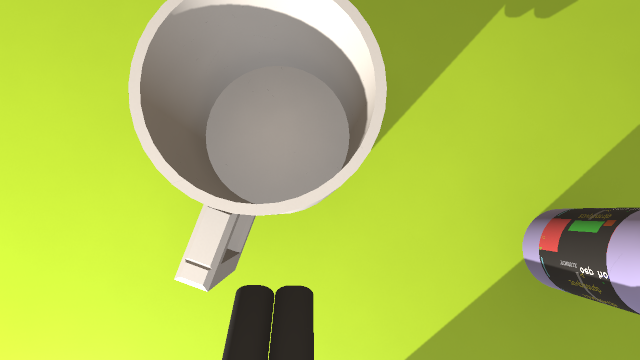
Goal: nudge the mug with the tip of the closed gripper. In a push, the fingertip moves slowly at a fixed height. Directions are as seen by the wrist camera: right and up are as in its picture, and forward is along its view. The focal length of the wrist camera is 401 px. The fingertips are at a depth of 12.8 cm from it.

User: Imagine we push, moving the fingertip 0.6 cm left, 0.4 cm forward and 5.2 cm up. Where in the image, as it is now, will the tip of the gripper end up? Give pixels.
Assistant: (258, 132)

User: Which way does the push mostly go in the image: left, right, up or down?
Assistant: up

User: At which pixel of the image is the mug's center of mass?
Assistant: (267, 134)

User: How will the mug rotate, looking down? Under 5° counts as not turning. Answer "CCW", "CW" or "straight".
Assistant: straight

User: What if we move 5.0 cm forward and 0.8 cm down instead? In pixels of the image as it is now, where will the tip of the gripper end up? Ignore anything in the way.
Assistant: (287, 281)

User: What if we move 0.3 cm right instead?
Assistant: (284, 294)

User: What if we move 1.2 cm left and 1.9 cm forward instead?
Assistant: (248, 279)

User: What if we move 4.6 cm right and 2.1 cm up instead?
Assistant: (418, 228)
